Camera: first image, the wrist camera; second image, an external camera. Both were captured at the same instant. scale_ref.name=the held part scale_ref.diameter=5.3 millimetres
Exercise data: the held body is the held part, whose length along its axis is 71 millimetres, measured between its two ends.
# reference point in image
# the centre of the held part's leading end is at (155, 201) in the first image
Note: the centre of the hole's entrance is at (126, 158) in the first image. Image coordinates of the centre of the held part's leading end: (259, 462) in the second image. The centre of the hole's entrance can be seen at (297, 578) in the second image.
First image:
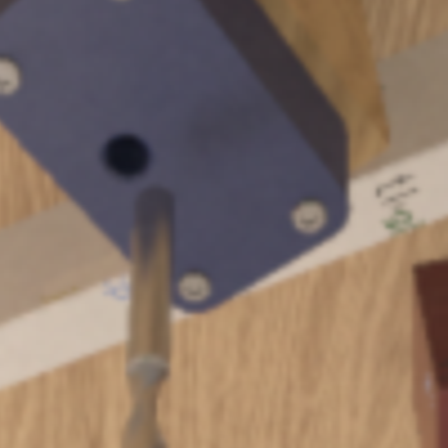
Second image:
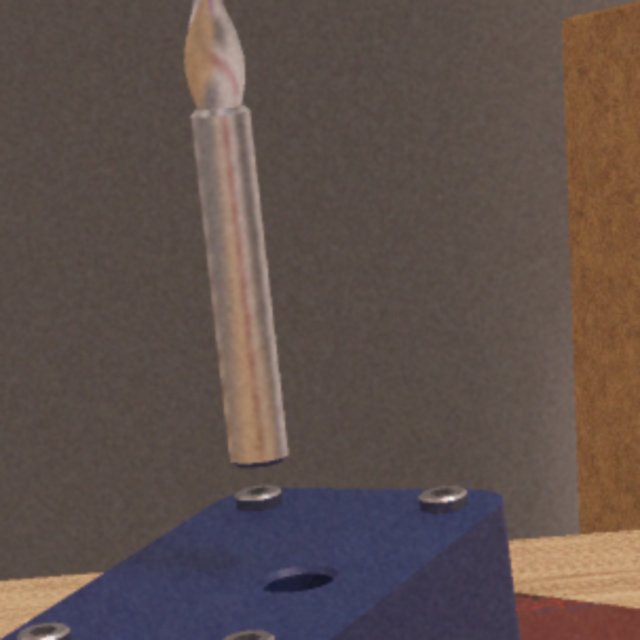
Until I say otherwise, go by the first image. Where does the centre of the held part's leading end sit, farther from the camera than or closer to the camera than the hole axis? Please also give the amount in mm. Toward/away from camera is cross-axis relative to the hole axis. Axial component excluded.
Closer, 1 mm
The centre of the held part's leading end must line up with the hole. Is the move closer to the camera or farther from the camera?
Farther
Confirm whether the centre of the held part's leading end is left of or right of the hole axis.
Right
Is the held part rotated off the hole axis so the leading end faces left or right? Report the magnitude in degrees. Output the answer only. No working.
Left, 3°
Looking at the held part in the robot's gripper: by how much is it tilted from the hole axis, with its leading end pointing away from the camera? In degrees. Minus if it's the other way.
-3
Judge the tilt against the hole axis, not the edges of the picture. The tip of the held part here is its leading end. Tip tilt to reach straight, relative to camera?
3° away from the camera.
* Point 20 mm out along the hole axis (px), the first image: (111, 247)
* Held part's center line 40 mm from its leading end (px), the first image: (145, 426)
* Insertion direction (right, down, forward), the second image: [0.15, 0.96, 0.22]
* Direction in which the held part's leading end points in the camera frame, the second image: [0.12, 0.98, 0.16]
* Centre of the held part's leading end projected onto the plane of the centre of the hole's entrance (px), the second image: (274, 567)
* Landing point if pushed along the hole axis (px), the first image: (161, 158)
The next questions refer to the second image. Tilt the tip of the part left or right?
Right
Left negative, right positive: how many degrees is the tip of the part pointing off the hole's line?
-2°
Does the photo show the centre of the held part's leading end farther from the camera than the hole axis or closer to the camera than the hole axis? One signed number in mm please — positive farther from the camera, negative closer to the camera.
4
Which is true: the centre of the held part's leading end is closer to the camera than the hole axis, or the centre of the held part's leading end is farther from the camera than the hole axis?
Farther
